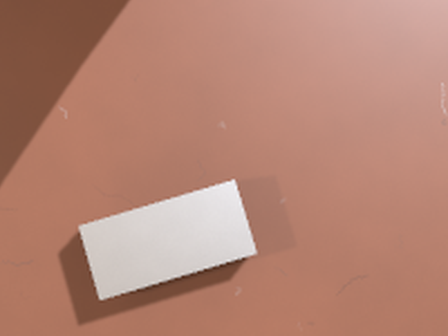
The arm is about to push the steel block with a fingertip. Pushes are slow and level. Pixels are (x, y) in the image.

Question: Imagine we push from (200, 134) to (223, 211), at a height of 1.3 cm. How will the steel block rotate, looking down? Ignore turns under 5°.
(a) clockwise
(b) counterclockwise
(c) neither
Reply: a
